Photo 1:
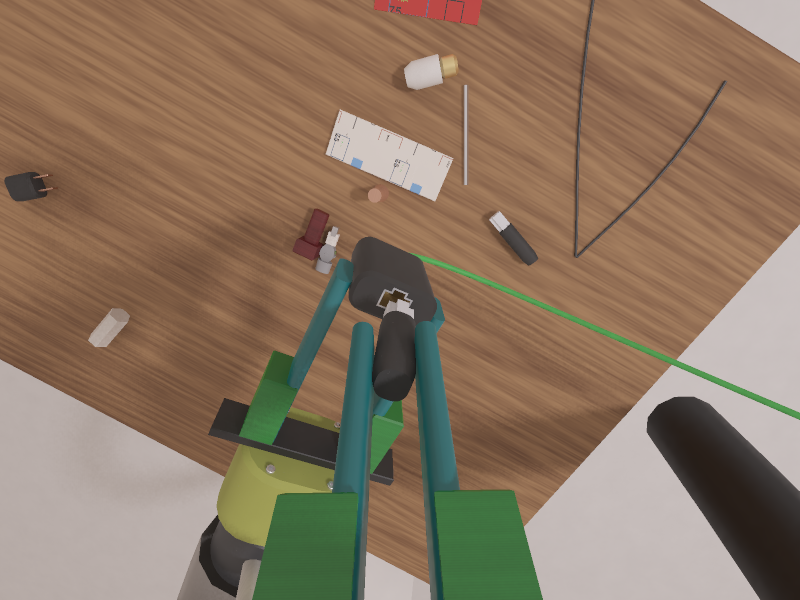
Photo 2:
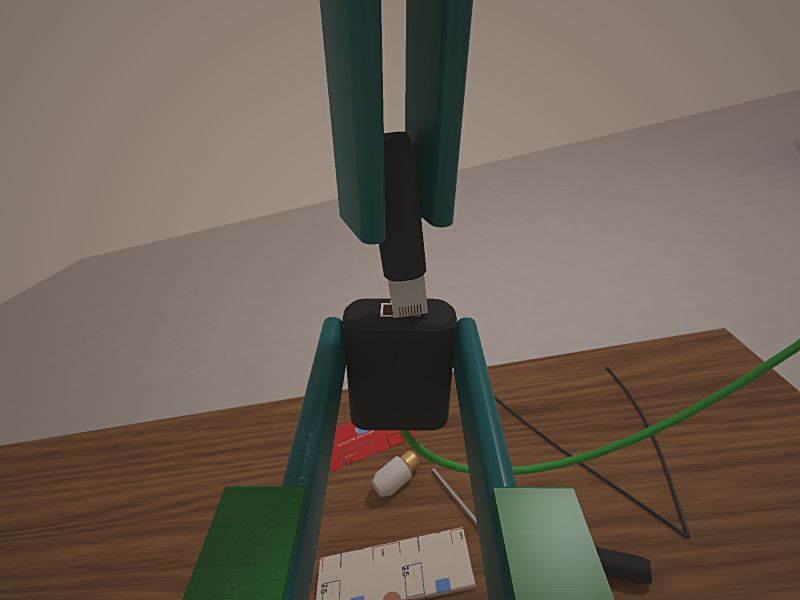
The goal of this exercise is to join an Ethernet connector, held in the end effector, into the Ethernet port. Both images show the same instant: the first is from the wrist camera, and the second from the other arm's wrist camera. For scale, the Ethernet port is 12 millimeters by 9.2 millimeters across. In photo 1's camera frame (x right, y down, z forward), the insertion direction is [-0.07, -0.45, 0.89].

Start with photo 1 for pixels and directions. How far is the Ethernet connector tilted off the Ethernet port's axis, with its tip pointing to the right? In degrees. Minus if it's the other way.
6
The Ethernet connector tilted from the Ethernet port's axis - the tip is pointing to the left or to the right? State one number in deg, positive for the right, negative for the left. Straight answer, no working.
6
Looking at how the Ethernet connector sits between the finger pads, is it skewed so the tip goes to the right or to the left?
right
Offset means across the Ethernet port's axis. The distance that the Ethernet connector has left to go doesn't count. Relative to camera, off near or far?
Far
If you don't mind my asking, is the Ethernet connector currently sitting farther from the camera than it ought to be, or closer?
farther
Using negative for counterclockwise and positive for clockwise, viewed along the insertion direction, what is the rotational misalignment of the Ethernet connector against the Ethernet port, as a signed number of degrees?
-5°
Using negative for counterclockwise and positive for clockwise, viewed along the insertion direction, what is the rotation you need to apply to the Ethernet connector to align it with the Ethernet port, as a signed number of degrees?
+5°
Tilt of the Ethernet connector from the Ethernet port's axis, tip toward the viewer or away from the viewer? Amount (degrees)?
away, 4°
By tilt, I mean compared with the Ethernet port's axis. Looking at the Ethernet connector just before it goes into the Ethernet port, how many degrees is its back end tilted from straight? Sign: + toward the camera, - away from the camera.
+4°
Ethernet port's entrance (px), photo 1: (394, 302)
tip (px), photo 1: (398, 311)
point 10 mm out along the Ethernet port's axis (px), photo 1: (396, 313)
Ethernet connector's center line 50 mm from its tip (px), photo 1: (393, 374)
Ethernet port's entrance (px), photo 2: (400, 309)
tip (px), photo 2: (409, 311)
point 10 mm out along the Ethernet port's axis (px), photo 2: (400, 284)
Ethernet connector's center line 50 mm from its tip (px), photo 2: (390, 160)
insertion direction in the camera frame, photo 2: [0.00, 0.86, 0.52]
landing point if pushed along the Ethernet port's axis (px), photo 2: (409, 313)
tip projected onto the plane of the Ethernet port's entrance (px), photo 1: (398, 310)
